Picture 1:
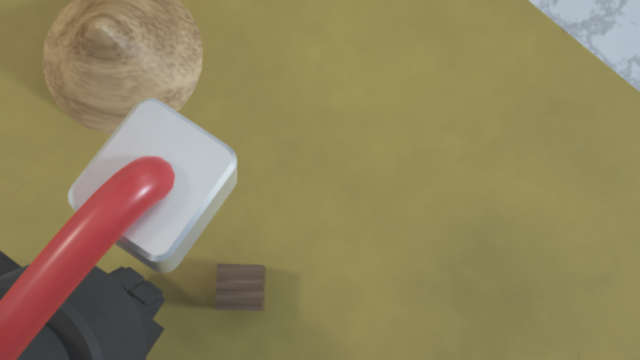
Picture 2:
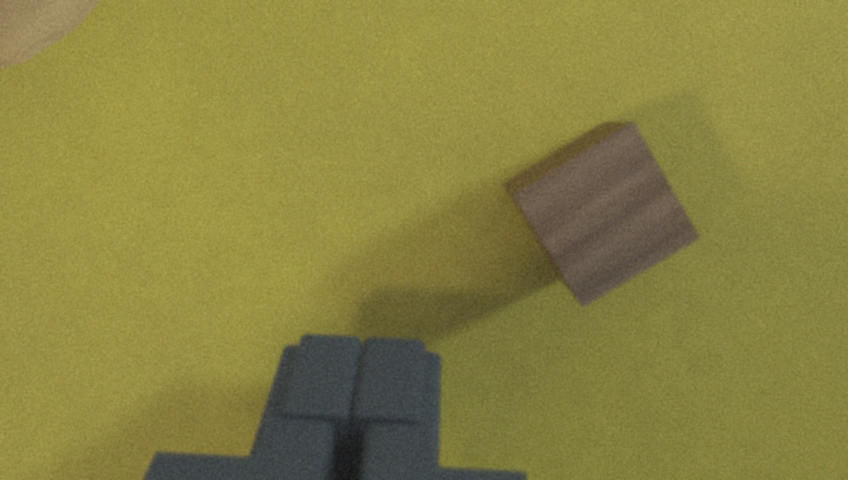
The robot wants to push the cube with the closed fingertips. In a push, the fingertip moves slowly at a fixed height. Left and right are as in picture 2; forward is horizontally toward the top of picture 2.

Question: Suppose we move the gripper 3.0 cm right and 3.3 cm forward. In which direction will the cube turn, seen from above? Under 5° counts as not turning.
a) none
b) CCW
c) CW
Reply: c
